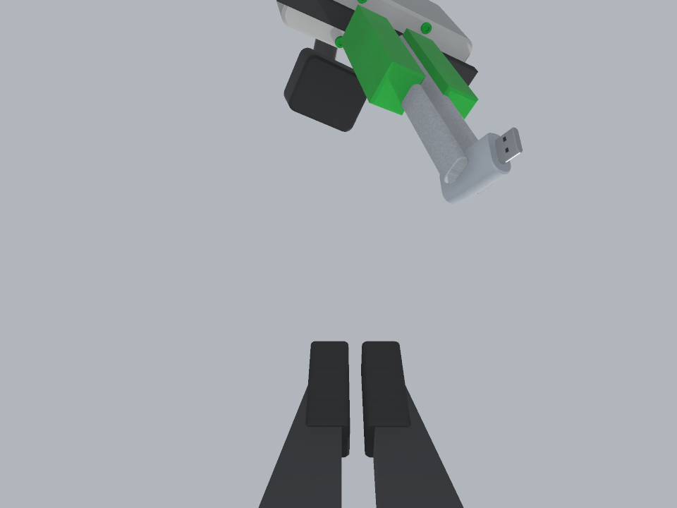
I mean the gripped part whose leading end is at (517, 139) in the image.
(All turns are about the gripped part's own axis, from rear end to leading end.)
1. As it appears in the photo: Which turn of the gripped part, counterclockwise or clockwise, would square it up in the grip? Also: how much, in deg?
4° clockwise
